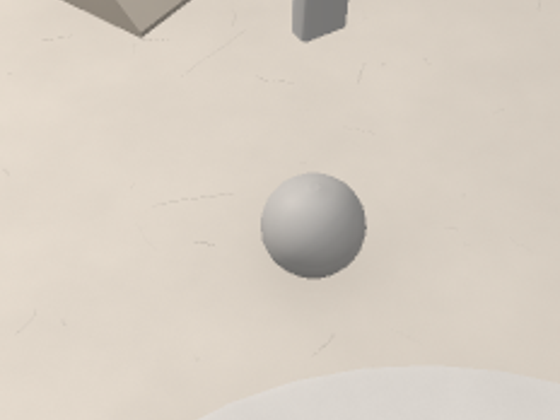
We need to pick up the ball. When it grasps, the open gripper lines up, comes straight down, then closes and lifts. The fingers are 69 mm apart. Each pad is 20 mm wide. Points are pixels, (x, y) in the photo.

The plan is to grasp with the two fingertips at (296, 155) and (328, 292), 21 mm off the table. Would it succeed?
Yes
